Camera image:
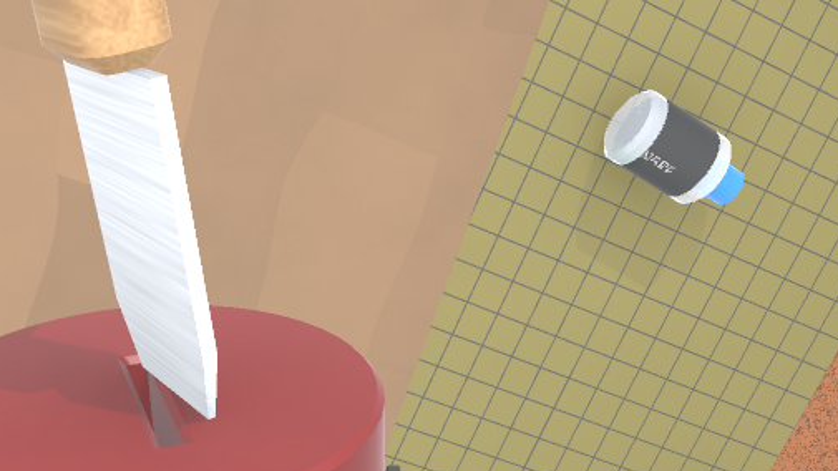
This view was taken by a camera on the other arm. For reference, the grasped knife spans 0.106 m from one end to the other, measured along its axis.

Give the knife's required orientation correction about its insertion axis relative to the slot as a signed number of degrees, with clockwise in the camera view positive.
15°
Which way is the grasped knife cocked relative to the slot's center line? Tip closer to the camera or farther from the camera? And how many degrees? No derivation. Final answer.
Farther, 2°
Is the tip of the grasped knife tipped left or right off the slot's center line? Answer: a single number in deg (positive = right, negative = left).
6
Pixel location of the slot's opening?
[152, 396]
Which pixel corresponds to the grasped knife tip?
[177, 390]
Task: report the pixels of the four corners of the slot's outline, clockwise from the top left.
[125, 359], [145, 356], [184, 439], [160, 444]
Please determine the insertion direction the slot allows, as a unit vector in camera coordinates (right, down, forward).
[0.04, 0.89, 0.45]
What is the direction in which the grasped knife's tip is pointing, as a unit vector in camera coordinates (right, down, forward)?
[0.14, 0.86, 0.49]
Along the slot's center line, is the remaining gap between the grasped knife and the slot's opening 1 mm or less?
Yes
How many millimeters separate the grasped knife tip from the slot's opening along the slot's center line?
0.2 mm
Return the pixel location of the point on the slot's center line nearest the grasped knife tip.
[152, 394]
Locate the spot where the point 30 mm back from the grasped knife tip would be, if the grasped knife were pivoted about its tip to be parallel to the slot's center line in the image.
[152, 112]
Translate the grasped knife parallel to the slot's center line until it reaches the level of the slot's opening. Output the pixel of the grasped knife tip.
[177, 392]
